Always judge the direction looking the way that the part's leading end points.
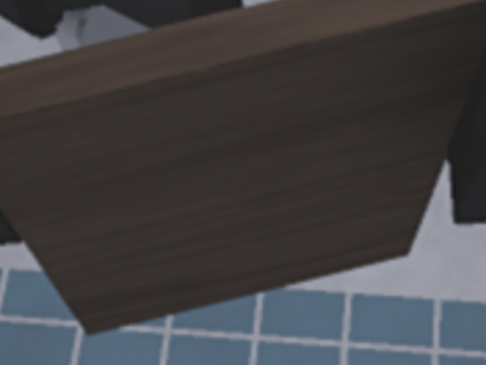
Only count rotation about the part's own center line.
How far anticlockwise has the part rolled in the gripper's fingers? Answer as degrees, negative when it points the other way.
12
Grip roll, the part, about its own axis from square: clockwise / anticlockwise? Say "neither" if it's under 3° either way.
Anticlockwise
